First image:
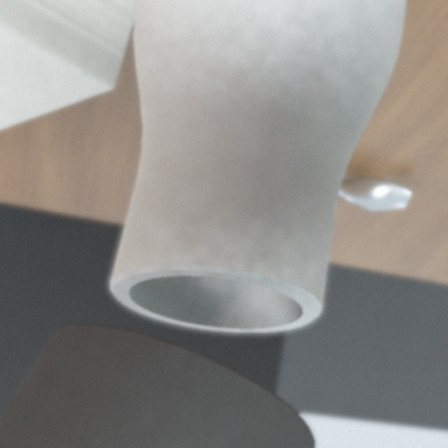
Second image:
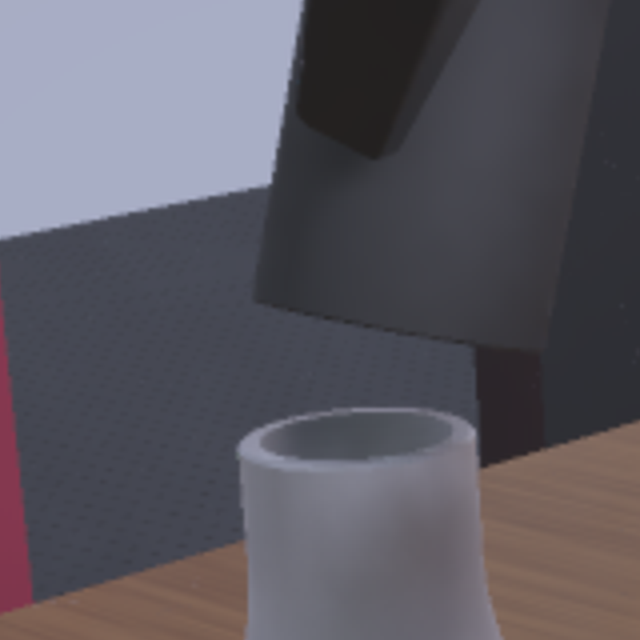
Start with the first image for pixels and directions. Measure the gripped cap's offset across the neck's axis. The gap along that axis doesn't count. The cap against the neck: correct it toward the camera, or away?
away
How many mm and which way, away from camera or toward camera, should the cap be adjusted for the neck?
4 mm away from the camera.
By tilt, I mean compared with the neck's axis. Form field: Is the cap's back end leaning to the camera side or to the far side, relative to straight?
The back end leans 5° to the camera side.
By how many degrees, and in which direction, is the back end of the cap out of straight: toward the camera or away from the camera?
5°, toward the camera
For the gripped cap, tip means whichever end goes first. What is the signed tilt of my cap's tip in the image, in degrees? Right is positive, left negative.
16°
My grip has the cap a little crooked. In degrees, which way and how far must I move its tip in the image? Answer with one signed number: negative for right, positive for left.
16°
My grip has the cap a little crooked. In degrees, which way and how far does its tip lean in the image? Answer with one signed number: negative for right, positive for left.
-16°
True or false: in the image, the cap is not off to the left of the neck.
False
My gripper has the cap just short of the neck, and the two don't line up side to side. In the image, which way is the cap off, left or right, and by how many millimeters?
Left, 1 mm
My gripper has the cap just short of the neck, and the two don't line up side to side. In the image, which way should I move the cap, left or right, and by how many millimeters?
Right, 1 mm
